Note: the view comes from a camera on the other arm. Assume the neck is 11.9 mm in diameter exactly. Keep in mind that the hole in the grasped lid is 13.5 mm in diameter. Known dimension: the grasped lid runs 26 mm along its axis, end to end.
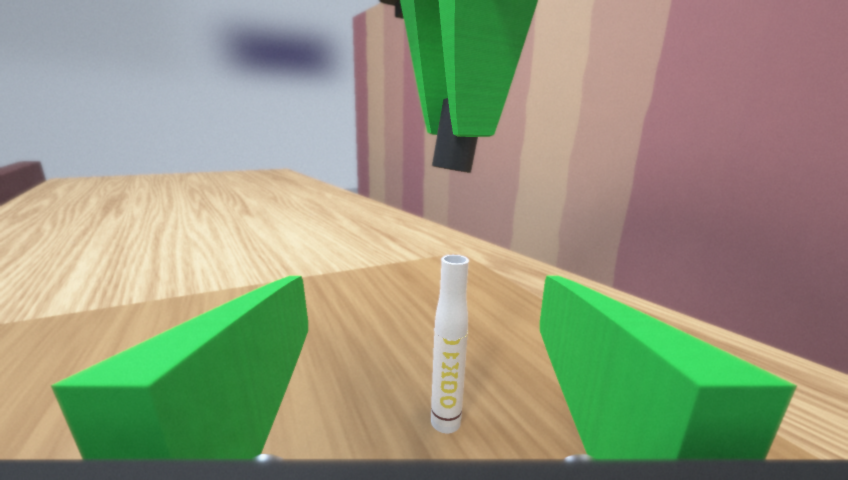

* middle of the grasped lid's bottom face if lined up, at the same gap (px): [460, 170]
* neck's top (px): [455, 259]
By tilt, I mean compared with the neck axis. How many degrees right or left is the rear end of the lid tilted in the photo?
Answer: 8° right.
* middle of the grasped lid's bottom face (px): [451, 169]
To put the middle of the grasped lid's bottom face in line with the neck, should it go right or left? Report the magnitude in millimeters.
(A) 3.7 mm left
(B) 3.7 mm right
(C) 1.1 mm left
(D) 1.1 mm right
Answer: B
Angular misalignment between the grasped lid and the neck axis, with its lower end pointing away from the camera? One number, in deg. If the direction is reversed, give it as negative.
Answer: -7
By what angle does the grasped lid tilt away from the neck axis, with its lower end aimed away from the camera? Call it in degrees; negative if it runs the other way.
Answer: -7
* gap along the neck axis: 38.6 mm
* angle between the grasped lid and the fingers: 10°
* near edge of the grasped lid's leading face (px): [451, 169]
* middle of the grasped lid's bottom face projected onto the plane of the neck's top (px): [446, 258]
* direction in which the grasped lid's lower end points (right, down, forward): [-0.17, 0.97, 0.20]
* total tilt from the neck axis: 10°
